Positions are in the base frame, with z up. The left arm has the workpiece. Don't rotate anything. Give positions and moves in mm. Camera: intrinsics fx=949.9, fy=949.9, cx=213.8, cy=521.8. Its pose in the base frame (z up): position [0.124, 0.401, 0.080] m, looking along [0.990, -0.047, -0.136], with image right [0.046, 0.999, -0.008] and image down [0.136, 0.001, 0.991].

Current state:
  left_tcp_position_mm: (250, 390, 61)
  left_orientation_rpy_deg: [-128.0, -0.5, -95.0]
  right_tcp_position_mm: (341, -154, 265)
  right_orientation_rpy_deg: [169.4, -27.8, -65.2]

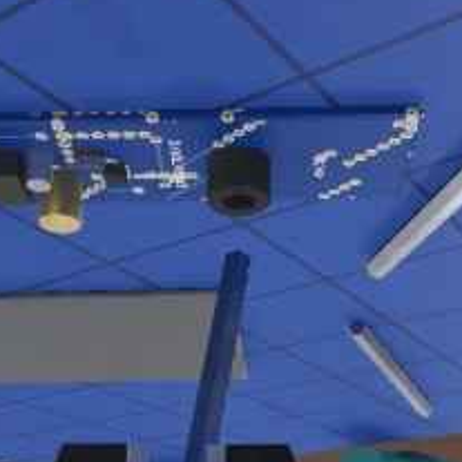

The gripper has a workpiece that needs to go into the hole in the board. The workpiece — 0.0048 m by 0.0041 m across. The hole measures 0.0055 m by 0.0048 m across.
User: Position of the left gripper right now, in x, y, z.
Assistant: (250, 390, 61)
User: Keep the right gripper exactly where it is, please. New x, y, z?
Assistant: (341, -154, 265)
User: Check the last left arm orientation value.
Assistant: [-128.0, -0.5, -95.0]
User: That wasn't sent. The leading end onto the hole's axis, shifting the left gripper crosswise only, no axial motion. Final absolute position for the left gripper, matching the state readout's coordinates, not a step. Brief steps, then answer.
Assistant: Now at (250, 390, 61)
Move by (-4, 0, 0)
x: 250 - 4 = 246
y: 390 + 0 = 390
z: 61 + 0 = 61
So: (246, 390, 61)
